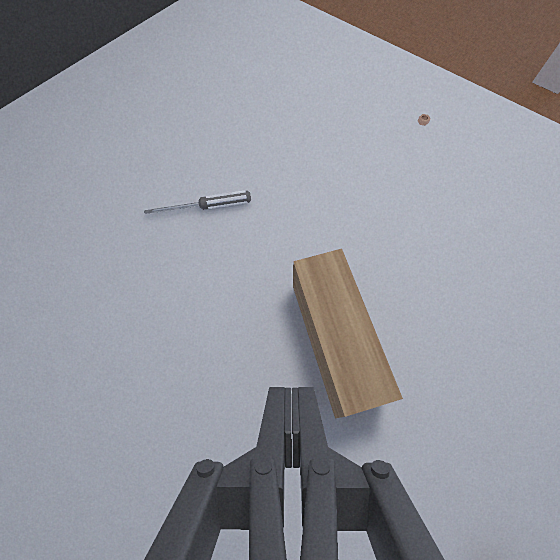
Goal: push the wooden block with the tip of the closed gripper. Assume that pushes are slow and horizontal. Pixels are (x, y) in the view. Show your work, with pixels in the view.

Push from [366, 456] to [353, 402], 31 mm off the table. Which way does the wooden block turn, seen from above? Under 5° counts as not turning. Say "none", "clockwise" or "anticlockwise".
Center of mass: [338, 333]
Looking along the push, its line passes 1 mm left of the center of mass.
That leaves almost no lever to turn it.
Answer: none
